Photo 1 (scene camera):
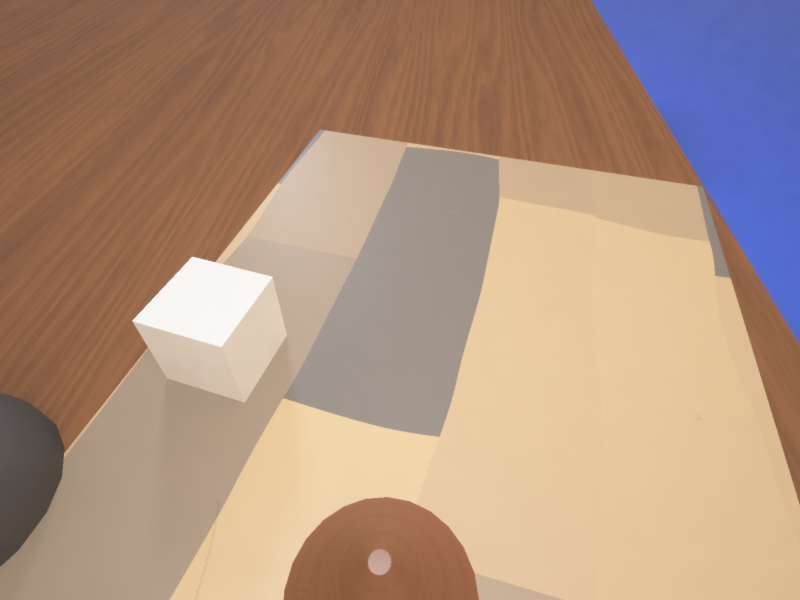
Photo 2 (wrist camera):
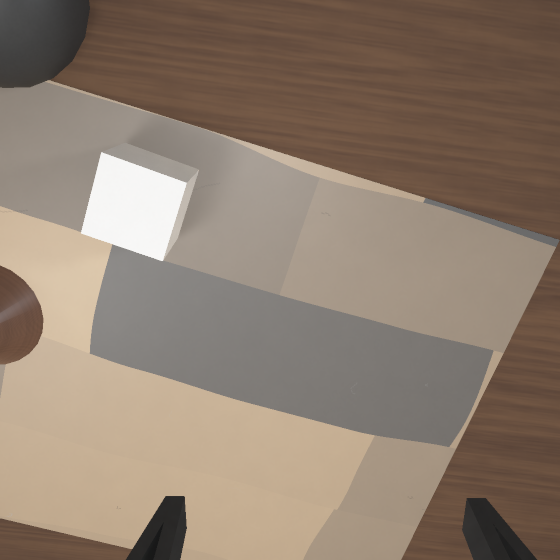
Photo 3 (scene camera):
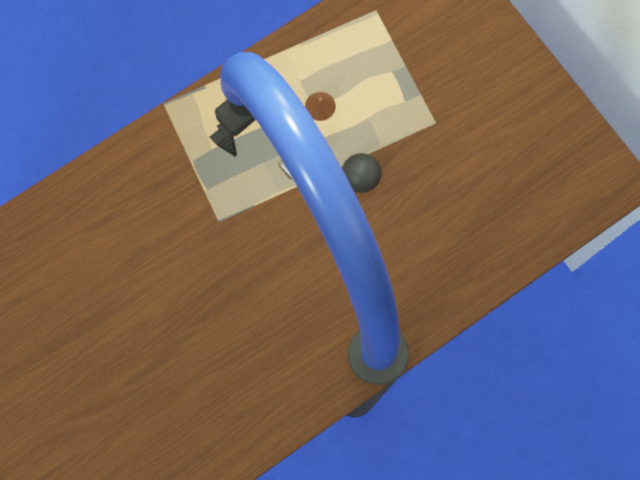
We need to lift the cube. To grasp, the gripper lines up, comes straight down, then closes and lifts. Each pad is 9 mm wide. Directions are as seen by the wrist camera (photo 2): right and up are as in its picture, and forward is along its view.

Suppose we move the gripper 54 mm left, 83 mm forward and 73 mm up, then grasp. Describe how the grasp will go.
It's held firmly, and lifts cleanly.
